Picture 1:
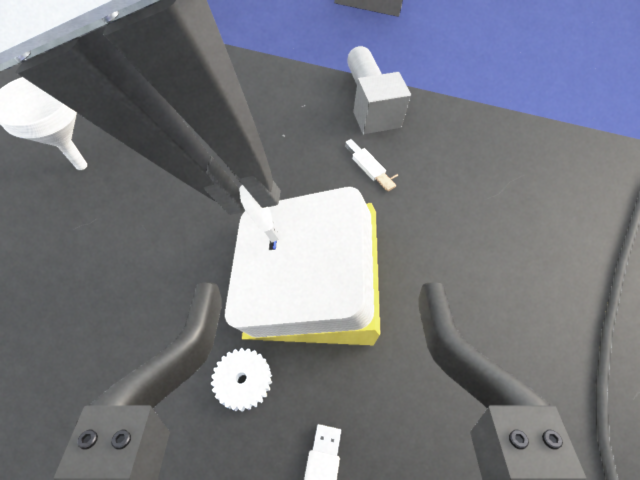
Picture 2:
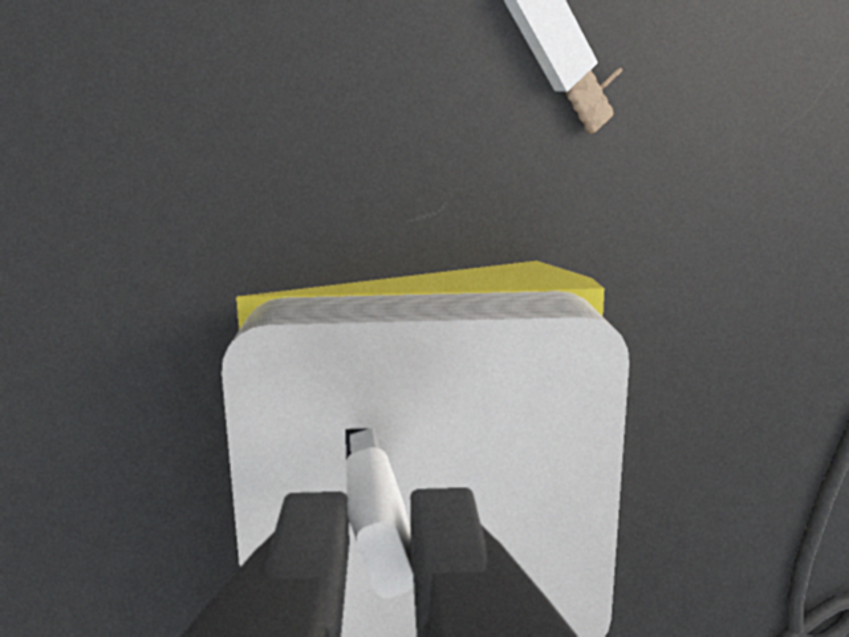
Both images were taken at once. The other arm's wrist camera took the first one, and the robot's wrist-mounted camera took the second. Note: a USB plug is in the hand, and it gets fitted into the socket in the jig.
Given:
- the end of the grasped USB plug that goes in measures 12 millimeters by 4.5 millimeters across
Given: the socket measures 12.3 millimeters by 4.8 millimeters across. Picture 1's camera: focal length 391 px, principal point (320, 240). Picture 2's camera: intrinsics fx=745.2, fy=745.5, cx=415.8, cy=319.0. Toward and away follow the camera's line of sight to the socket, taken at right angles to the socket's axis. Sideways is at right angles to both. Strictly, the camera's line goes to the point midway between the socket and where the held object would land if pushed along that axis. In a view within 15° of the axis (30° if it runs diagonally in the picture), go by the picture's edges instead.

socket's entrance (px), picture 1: (273, 240)
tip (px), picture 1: (273, 233)
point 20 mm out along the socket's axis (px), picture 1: (255, 222)
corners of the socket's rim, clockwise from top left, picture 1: (270, 231), (278, 230), (276, 249), (268, 250)
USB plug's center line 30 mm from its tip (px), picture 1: (250, 199)
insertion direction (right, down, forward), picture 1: [0.36, 0.47, 0.81]
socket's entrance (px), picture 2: (358, 457)
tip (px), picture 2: (371, 459)
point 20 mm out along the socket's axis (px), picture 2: (354, 511)
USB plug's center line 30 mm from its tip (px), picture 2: (382, 539)
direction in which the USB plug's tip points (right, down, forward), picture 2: [-0.11, -0.22, 0.97]
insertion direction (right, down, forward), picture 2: [-0.04, -0.28, 0.96]
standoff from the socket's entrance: 4.7 mm
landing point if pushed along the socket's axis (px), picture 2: (371, 448)
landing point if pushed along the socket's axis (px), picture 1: (277, 237)

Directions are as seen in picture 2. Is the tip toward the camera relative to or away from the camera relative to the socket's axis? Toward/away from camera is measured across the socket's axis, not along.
toward

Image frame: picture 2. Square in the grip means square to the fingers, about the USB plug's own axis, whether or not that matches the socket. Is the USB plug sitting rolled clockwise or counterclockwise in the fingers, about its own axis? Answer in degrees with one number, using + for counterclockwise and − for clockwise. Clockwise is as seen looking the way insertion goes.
17

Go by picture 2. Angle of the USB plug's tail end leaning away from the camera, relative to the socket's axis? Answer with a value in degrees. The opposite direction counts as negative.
-4

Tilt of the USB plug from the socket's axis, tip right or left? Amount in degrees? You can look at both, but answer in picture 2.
left, 4°

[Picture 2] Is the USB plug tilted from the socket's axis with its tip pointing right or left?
left

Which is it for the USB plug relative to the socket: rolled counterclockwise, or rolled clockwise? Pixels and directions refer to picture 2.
counterclockwise
